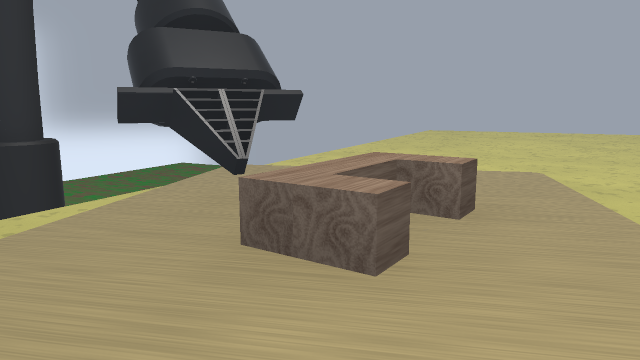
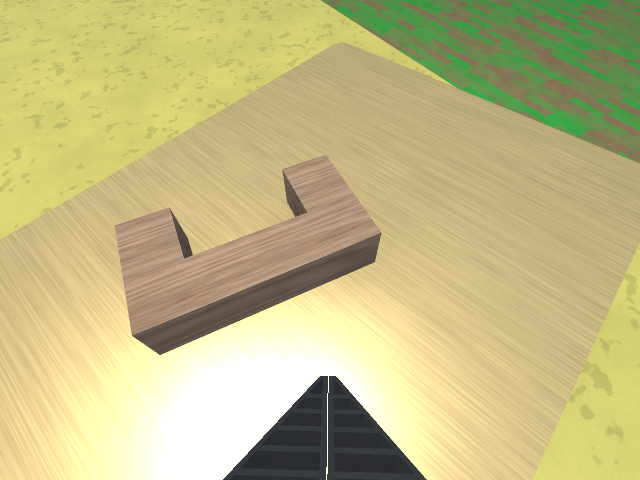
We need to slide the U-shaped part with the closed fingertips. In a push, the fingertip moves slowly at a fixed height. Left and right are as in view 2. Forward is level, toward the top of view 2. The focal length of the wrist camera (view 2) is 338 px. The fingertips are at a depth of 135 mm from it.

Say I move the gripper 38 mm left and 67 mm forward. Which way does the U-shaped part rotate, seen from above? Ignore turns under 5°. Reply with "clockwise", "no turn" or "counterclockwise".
no turn
